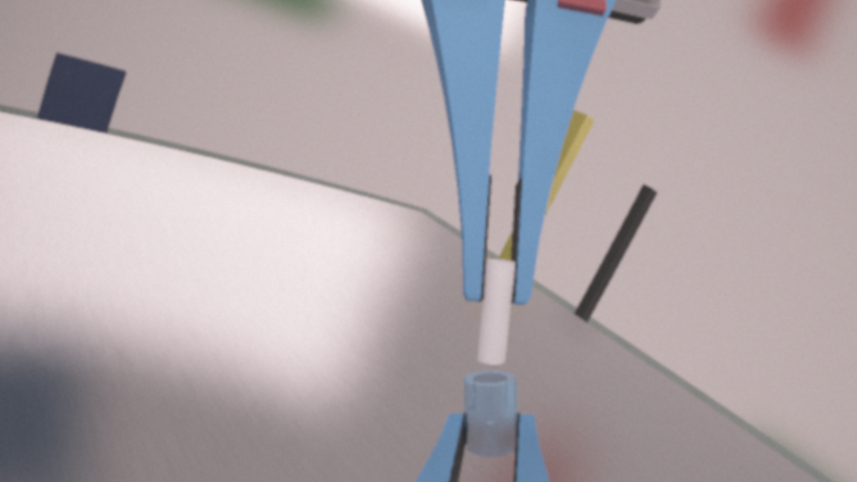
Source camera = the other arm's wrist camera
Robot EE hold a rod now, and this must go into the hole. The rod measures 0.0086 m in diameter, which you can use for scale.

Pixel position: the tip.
(491, 360)
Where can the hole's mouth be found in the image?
(490, 378)
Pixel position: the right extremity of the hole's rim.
(506, 377)
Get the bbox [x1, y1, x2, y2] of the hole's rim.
[473, 373, 506, 383]
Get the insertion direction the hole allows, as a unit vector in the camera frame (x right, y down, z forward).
[0.00, 0.99, 0.17]
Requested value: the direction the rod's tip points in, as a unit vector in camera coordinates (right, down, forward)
[-0.11, 0.98, 0.18]
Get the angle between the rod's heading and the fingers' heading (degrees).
17
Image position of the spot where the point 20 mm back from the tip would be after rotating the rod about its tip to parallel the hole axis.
(490, 296)
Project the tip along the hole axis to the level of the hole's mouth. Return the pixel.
(491, 379)
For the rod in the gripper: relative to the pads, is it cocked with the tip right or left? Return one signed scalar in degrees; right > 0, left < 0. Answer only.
0
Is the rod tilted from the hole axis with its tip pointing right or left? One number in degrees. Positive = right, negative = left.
-6
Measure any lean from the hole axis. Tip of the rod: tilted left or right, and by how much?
Left by 6°
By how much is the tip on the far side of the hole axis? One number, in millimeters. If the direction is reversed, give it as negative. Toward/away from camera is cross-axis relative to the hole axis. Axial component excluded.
-1.3
